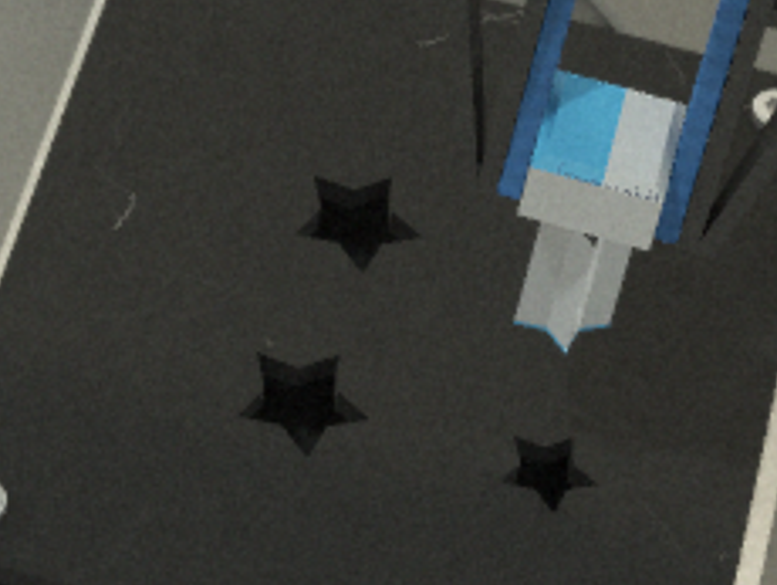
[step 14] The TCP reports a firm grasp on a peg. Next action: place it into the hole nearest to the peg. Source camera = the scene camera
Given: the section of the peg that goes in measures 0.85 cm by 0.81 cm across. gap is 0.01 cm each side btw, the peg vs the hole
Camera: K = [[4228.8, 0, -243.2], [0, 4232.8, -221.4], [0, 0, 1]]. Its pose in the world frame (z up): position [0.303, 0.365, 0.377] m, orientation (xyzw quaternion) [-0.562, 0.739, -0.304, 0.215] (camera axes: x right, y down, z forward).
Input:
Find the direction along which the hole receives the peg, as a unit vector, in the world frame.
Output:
[0.00, 0.00, -1.00]

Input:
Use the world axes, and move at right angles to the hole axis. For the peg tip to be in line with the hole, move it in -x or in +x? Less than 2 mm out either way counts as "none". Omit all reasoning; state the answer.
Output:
-x

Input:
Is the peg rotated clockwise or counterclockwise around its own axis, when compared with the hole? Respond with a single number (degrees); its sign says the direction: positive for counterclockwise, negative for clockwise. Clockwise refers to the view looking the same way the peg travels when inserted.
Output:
0.0

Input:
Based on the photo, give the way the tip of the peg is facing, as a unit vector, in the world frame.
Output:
[0.00, 0.01, -1.00]

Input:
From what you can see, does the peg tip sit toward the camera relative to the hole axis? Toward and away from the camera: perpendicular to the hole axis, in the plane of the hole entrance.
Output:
no

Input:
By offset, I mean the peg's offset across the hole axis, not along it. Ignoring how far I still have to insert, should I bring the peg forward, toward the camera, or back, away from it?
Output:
I should bring it forward.

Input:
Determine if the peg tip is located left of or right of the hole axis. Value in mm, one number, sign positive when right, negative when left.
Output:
-2.7

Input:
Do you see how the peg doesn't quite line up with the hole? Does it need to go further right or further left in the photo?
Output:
It needs to go further right.

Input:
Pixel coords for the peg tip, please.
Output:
(559, 312)

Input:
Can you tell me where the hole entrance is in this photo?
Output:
(547, 470)

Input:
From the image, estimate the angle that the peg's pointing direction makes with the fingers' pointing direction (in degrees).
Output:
15.9

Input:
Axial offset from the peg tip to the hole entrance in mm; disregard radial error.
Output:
17.9 mm

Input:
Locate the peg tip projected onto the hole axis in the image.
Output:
(580, 354)

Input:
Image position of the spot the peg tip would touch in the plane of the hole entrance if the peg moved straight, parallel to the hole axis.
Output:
(528, 429)

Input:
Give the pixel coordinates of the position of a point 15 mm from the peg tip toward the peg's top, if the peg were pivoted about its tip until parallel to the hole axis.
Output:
(587, 208)
